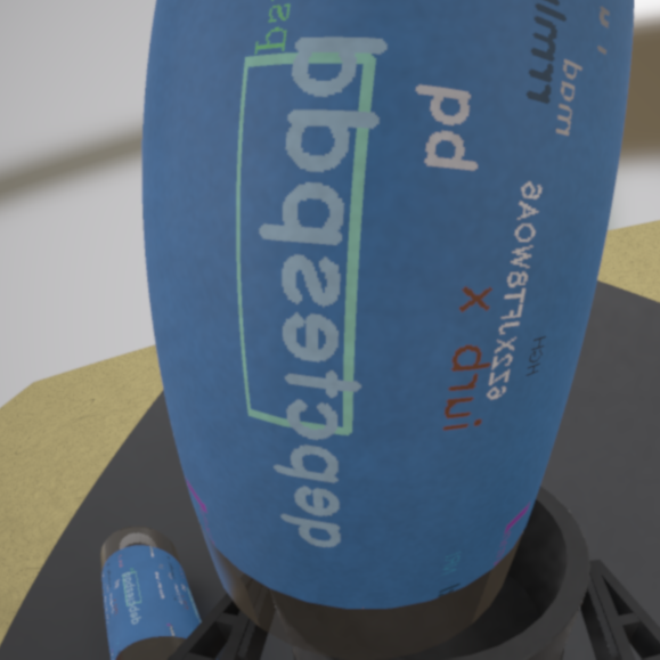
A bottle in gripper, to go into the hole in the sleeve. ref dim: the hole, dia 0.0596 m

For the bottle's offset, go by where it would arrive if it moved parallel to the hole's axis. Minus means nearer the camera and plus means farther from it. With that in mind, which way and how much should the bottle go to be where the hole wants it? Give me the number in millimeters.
+4.6 mm

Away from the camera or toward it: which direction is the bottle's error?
Toward the camera.

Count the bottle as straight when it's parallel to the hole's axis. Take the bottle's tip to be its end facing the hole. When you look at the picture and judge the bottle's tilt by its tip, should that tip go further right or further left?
The tip should go further right.

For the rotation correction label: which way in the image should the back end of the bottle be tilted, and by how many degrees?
Left, 5.4°

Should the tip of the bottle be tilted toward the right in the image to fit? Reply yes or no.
yes

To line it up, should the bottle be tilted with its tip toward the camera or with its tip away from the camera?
Tilt it 6.3° with its tip toward the camera.

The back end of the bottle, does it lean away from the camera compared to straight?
No

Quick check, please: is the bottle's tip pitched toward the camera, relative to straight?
No

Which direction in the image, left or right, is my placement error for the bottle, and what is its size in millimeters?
Left, 13.5 mm
